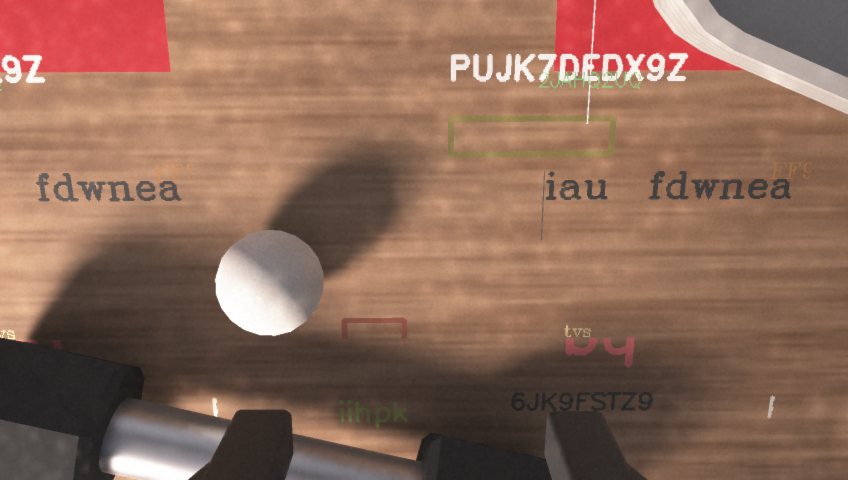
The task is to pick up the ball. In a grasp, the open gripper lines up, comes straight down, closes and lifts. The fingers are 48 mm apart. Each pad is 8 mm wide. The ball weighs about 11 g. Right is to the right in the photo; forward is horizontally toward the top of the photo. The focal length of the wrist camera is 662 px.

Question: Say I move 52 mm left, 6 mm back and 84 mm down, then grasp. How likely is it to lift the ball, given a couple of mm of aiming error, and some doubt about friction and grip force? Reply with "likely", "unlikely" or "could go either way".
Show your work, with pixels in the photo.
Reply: Open fingertips: (179, 302) and (332, 303)
Their height above the table: 18 mm
Way in: clear.
The fingers overlap it by 15 mm from their tips.
Width at the pads: 32 mm
Once gripped, the pads press on it about 15° from head-on.
Weight: about 11 g
Center of mass: (270, 282), 6 mm horizontally from the middle of where it's gripped
The pads can hold that.
Answer: likely
